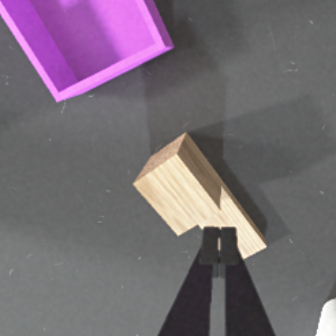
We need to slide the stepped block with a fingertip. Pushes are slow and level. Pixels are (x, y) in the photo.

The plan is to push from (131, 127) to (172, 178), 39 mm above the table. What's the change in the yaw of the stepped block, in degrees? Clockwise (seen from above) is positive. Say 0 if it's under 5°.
0
